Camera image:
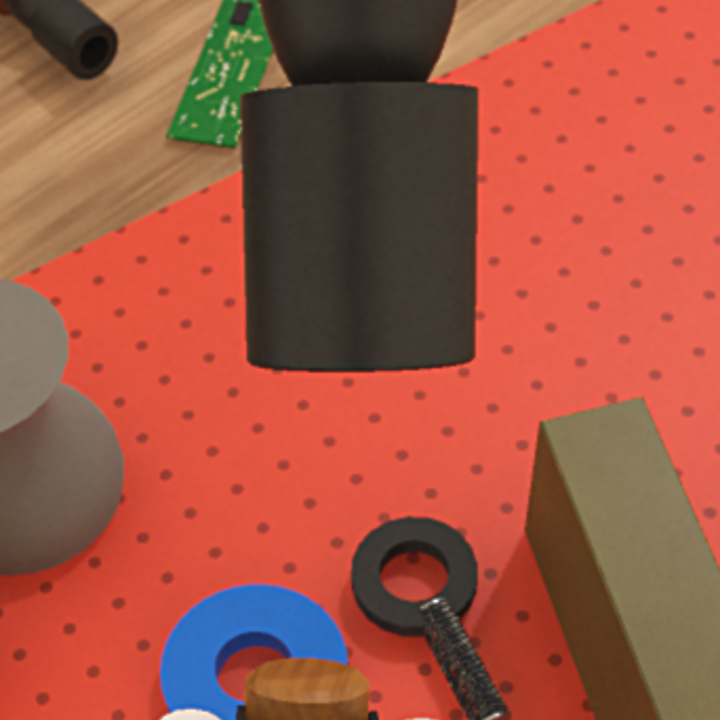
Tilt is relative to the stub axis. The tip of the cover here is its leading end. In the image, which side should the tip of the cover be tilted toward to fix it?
Left
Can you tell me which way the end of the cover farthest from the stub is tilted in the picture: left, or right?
Left
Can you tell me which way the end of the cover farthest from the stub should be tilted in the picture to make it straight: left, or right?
Right
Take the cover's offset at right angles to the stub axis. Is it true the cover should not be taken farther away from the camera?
Yes
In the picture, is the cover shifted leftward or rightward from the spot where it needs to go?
It's shifted rightward.
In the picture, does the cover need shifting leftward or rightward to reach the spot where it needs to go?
It needs shifting leftward.
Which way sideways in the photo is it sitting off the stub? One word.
right
